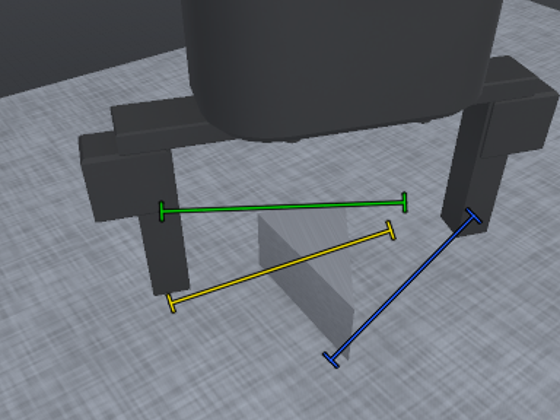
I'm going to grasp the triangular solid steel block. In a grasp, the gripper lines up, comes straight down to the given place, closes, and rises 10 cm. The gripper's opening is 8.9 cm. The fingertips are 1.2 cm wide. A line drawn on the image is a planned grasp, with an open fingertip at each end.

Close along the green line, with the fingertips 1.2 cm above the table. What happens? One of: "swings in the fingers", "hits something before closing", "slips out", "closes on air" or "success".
closes on air
